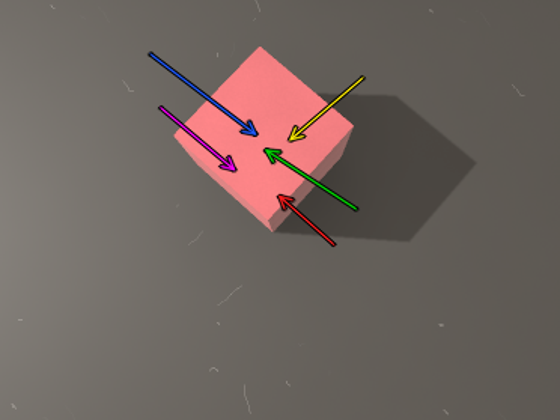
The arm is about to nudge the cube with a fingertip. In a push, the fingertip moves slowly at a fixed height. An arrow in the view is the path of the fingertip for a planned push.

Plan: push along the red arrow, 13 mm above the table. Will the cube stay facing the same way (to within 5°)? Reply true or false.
false
